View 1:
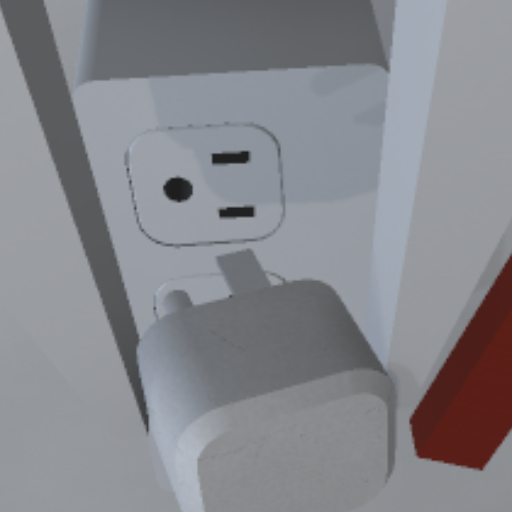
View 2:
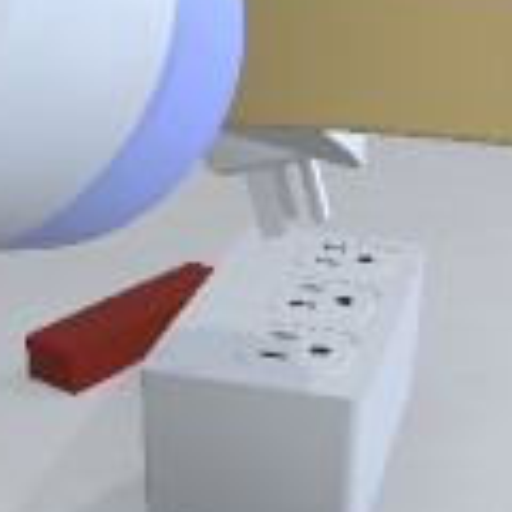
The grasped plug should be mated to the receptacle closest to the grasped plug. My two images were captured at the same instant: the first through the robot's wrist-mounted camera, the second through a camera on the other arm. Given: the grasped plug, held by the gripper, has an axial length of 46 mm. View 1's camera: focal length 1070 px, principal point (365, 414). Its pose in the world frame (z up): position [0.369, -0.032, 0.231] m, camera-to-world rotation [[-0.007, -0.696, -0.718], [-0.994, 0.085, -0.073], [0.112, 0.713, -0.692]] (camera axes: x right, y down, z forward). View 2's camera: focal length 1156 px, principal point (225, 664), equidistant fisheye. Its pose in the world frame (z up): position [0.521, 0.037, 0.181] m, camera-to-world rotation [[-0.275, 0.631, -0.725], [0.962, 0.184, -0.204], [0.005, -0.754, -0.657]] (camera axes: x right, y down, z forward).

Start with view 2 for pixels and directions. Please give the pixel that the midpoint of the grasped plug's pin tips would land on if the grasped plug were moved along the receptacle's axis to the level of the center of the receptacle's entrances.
(296, 351)
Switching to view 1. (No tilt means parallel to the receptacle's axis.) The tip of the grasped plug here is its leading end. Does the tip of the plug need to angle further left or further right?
Further right
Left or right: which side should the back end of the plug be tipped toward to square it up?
Left
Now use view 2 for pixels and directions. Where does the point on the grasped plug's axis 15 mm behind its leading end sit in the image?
(286, 168)
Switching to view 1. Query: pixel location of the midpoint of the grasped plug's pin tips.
(208, 291)
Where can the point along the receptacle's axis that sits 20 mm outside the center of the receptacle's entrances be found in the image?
(209, 248)
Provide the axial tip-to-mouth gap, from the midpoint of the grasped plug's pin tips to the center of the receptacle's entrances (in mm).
35.4 mm
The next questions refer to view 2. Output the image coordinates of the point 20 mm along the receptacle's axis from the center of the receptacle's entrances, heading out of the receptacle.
(300, 277)
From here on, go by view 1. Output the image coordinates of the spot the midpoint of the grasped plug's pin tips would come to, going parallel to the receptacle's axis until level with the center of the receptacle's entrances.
(206, 177)
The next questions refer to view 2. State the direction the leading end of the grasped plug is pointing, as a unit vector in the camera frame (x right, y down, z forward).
[0.26, 0.77, 0.58]
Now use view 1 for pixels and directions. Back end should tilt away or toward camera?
away
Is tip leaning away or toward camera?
away
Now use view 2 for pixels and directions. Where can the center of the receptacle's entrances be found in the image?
(297, 347)
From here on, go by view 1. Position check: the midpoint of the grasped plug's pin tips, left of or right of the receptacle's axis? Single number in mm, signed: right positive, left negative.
-0.3
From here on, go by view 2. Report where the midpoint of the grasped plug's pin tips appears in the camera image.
(300, 224)
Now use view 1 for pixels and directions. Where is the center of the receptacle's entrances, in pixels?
(208, 187)
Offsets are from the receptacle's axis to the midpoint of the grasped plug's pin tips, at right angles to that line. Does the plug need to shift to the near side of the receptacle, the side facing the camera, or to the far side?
far
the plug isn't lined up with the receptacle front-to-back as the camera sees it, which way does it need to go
back, away from the camera
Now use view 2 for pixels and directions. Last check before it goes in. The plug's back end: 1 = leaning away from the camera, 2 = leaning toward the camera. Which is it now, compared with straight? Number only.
1
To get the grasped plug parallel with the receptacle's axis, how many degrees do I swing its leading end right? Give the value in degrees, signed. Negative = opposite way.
-16
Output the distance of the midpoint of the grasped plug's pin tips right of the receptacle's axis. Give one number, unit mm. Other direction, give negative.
-0.4
